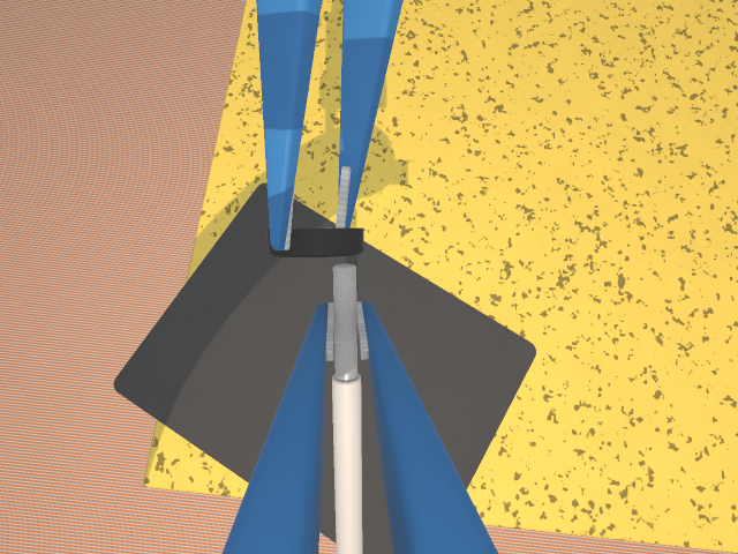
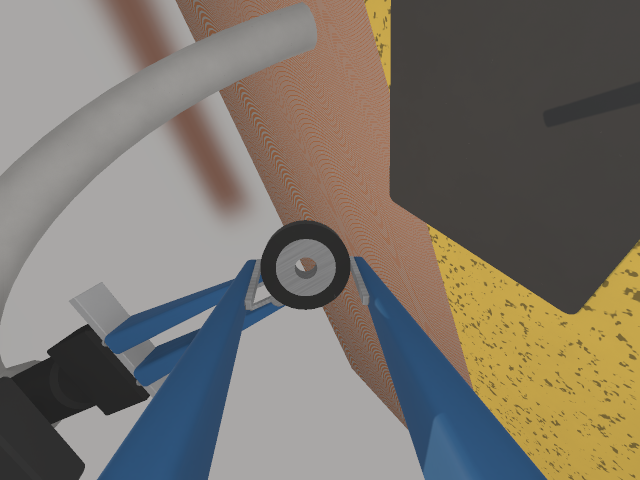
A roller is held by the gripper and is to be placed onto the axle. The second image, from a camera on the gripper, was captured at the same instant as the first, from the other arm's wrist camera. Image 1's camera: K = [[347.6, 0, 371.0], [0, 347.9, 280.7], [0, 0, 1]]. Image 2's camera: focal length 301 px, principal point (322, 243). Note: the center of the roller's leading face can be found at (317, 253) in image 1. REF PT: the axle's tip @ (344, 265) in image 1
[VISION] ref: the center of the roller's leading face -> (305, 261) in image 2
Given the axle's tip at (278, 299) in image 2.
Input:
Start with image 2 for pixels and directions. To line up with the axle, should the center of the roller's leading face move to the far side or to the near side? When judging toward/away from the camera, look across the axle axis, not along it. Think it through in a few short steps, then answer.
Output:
Image 2: leading end at (305, 261), axle at (278, 299)
Image 1: leading end at (317, 253), axle at (344, 265)
Let g be the gap along the axis, d the offset away from image 2's camera, and s the offset to the right in image 2
s ≈ 10.2 mm
In image 2 it looks -20.2 mm out along the axis: 0.44 g + 0.89 d - 0.07 s = -20.2
In image 1 it looks 5.2 mm out along the axis: 0.99 g - 0.09 d + 0.12 s = 5.2
Solving: g = 1.9 mm, d = -22.9 mm
Answer: far side
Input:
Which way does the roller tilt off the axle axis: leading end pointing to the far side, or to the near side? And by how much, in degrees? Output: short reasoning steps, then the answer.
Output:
If it were straight, the roller would be seen about 19° from end-on
It's seen about 17° from end-on
Its rear end leans 19 - 17 = 2° to the near side, so its leading end points to the far side
Answer: 2 degrees to the far side
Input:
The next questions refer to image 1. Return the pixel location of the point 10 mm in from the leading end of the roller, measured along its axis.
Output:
(316, 230)
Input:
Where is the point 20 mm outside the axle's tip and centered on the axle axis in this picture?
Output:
(343, 210)
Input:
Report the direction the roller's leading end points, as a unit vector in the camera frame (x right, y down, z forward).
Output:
[0.01, 0.99, 0.15]
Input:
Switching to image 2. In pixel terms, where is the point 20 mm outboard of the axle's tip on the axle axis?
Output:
(274, 318)
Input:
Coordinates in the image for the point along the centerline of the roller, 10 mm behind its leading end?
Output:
(305, 267)
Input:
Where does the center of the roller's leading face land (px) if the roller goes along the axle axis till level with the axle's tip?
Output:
(305, 260)
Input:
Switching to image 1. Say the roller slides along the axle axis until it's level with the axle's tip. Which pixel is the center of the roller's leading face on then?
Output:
(317, 257)
